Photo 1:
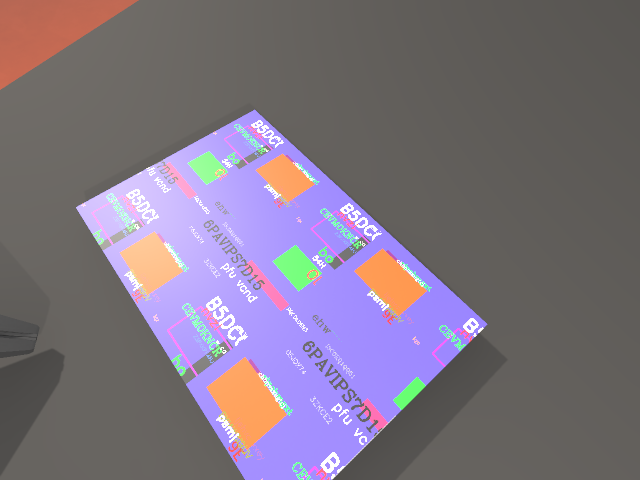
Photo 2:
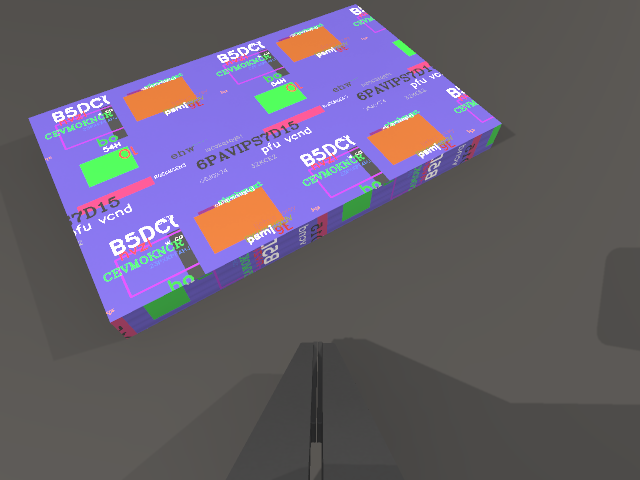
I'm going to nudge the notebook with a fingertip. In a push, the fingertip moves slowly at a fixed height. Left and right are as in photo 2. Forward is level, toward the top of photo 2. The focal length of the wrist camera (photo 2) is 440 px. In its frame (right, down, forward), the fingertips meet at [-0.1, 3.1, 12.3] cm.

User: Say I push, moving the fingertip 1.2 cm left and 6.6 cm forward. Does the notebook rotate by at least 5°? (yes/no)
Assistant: no

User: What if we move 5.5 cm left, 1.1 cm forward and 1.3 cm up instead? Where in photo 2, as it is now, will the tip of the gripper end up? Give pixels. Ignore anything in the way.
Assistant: [111, 292]

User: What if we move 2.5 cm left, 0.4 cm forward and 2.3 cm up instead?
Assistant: [216, 299]

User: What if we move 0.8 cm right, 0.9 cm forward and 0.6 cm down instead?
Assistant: [343, 326]

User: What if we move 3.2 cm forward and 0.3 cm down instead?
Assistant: [317, 255]
